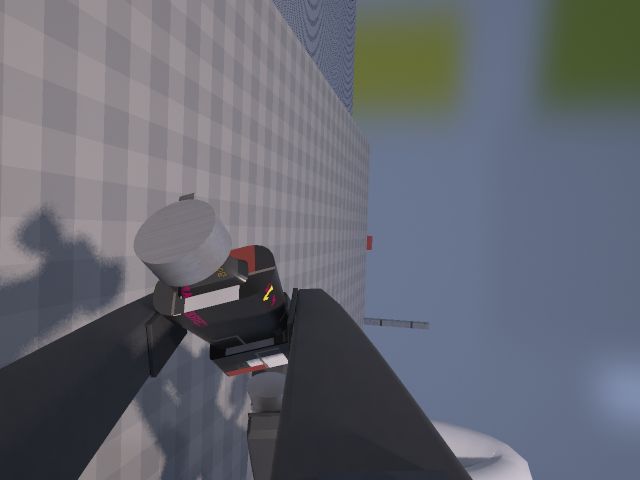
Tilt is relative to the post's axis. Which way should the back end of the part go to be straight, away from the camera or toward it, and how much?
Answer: Toward the camera, 4 degrees.

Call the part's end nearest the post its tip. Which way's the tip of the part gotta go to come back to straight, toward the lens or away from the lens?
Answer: Away

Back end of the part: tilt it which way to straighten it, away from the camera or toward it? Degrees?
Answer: Toward the camera, 4°

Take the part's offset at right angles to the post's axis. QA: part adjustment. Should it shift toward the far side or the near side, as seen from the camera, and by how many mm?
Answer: Near side, 3 mm

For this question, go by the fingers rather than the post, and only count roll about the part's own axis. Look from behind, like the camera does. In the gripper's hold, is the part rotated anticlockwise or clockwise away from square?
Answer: It's rotated anticlockwise by 5 degrees.

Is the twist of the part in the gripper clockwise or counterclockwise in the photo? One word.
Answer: counterclockwise

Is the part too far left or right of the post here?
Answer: right

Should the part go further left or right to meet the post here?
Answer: left

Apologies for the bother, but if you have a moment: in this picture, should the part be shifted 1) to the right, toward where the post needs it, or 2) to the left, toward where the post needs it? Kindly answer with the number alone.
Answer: 2

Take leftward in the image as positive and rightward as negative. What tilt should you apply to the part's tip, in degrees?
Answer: 14°

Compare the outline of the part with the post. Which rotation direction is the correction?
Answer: Clockwise

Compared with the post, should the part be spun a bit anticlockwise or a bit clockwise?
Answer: clockwise

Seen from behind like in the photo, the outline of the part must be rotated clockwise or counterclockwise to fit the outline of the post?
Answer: clockwise
